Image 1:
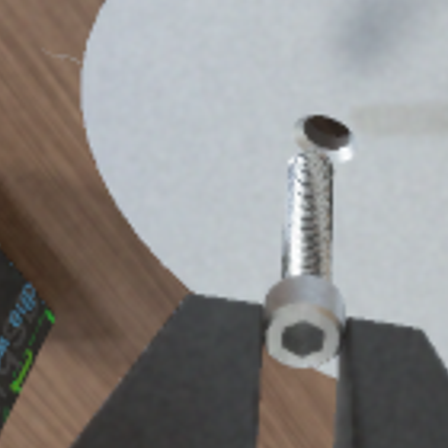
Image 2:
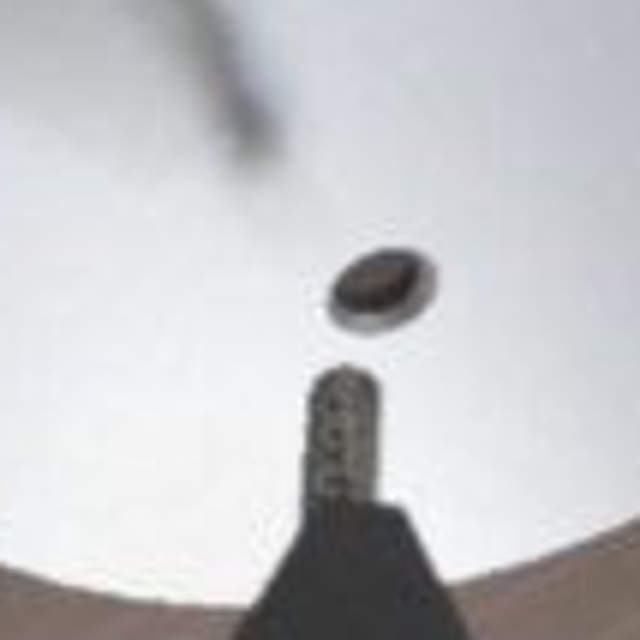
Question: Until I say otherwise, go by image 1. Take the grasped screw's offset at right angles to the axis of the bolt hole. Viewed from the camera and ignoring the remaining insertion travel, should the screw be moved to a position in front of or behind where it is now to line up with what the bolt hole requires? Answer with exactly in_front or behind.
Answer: behind

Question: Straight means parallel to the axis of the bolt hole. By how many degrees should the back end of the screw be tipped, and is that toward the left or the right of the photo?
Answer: 10°, toward the left.

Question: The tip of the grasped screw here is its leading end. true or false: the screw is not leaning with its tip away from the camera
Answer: false

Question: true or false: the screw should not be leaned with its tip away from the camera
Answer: true
